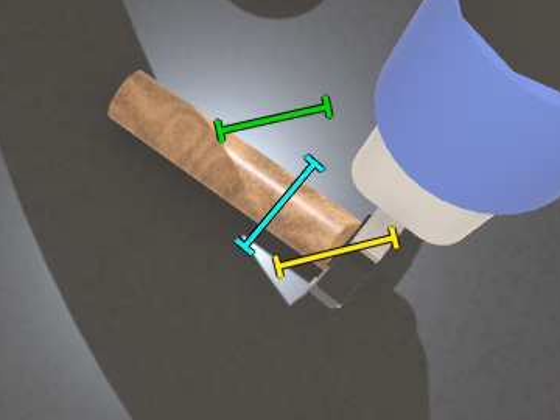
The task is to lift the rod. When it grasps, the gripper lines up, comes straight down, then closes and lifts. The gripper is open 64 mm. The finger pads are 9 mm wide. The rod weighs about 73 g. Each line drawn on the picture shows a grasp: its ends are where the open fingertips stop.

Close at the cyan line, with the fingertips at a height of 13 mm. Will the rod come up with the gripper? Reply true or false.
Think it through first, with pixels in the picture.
Open fingertips: [244, 246] and [314, 163]
Way in: clear.
The fingers overlap it by 20 mm from their tips.
Width at the pads: 32 mm
Once gripped, the pads press on it head-on.
Weight: about 73 g
Center of mass: [230, 167], 33 mm horizontally from the middle of where it's gripped
The pads can hold that.
Answer: true
